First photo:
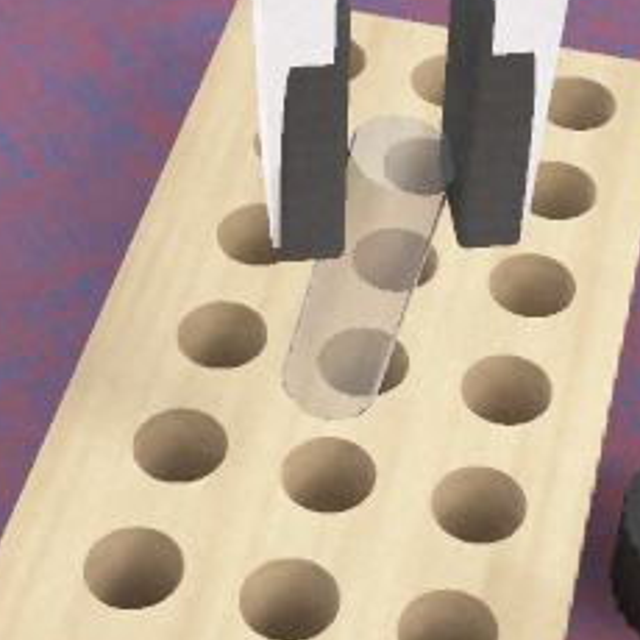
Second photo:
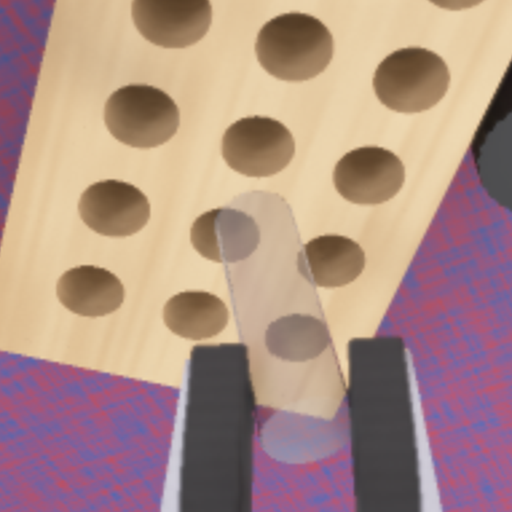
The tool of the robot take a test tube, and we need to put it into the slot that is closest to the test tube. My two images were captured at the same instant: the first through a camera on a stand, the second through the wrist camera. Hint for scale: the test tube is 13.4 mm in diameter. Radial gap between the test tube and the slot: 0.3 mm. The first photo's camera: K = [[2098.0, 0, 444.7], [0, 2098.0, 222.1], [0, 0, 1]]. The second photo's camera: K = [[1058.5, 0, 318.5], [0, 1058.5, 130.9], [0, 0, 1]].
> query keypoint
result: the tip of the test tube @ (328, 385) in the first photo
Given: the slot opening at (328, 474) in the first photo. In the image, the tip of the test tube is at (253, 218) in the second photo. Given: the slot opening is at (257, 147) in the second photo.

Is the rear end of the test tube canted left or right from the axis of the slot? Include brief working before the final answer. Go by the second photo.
Leading end at (253, 218)
30 mm back along its center line: (287, 347)
If it were straight, that would be at (249, 344)
The difference has a component of 38.3 px right
At about 6.82 px/mm, that's 38.3 / 6.82 = 5.6 mm
Its rear end leans asin(5.6 / 30) = 11° that way, so its leading end points left
=> Right
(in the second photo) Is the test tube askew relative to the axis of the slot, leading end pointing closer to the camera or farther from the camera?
Closer
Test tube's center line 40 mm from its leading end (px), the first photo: (394, 184)
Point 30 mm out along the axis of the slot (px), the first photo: (331, 335)
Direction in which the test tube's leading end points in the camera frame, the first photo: [-0.24, 0.67, 0.70]
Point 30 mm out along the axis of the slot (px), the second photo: (254, 250)
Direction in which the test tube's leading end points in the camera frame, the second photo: [-0.21, -0.57, 0.79]
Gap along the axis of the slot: 20.6 mm
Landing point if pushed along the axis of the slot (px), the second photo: (256, 150)
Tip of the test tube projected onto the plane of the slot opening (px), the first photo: (326, 478)
